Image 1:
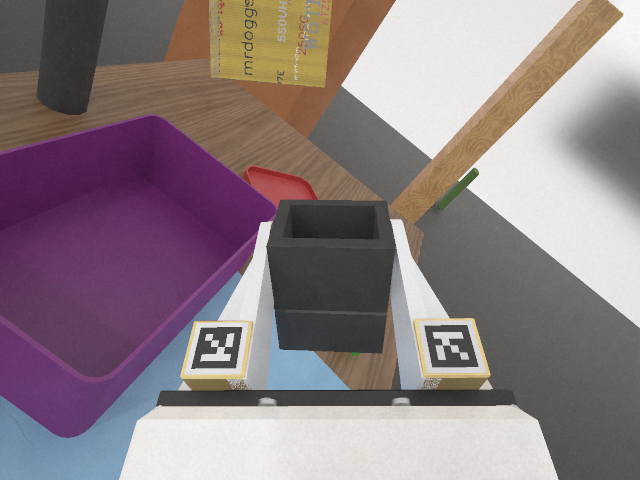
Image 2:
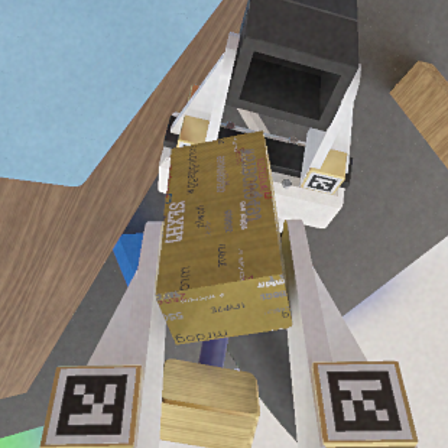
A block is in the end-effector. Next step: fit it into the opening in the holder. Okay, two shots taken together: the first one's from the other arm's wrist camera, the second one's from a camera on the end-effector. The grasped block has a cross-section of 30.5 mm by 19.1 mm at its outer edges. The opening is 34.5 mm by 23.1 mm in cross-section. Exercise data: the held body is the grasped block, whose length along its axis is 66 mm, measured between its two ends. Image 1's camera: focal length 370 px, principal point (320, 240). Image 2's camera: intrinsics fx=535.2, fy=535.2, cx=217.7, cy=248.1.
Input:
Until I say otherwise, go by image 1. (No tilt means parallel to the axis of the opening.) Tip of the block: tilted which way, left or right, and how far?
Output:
6.6° to the left

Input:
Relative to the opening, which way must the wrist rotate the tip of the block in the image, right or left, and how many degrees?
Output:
Right, 6.6 degrees

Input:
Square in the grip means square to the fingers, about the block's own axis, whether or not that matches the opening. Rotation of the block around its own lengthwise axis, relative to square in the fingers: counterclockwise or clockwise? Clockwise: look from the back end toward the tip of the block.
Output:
counterclockwise

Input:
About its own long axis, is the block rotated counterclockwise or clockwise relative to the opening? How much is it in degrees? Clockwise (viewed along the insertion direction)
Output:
counterclockwise, 25.9 degrees

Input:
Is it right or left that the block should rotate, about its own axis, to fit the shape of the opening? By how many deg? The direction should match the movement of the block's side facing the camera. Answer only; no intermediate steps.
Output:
left, 25.9 degrees

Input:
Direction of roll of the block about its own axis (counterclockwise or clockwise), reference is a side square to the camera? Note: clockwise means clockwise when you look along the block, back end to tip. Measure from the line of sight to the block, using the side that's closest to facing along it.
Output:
counterclockwise

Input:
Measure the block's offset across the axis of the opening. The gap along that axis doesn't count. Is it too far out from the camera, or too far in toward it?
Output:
Too far out from the camera, 2.4 mm.

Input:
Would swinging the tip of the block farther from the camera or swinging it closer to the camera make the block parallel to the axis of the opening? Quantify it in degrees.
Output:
farther, 13.2 degrees

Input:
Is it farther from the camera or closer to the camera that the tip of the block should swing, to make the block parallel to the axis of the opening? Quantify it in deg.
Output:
farther, 13.2 degrees

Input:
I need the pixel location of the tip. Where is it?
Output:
(266, 82)

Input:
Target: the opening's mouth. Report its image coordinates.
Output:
(331, 220)

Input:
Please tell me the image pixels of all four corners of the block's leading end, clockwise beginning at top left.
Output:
(210, 77), (220, 77), (324, 87), (302, 86)

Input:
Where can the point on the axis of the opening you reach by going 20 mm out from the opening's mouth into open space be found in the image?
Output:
(331, 172)

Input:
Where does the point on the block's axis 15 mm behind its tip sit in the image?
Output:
(268, 26)

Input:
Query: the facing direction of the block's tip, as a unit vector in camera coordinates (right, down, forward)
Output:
[-0.08, 0.92, 0.37]

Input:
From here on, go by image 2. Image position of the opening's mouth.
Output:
(288, 87)

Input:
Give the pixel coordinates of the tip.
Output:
(223, 164)

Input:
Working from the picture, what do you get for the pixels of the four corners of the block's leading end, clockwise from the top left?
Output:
(171, 148), (263, 130), (272, 178), (186, 195)

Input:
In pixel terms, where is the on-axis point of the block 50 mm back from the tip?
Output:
(225, 265)

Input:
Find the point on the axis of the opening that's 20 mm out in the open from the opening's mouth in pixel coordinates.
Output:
(284, 121)

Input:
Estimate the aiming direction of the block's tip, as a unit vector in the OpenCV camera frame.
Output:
[0.00, -0.66, 0.75]

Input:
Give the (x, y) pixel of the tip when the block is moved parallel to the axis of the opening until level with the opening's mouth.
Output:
(239, 74)

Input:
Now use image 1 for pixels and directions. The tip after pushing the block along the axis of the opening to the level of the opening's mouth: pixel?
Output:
(280, 220)
